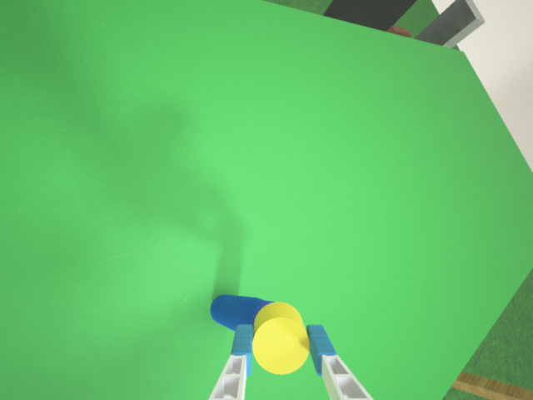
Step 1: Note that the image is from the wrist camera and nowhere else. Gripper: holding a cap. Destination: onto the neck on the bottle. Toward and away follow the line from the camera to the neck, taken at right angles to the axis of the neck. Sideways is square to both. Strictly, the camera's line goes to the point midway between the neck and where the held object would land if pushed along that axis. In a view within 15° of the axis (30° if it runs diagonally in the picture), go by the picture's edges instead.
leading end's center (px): (278, 326)
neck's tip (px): (269, 321)
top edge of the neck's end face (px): (273, 302)
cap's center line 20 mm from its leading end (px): (280, 344)
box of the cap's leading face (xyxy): [254, 301, 302, 350]
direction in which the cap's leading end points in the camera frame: [0.00, 0.00, 1.00]
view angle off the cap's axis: 27.7 degrees
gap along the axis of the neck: 0.0156 m
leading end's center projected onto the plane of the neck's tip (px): (267, 322)

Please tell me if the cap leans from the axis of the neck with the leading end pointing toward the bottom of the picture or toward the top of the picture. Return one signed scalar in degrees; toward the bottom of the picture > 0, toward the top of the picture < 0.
-25.5

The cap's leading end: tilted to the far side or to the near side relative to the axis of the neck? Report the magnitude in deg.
far side, 19.4 degrees

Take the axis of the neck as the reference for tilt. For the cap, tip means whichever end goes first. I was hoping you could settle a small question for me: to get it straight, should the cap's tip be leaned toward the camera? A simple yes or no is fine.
Yes

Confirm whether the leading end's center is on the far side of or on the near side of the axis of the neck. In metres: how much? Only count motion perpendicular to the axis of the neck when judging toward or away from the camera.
near side, 0.0016 m
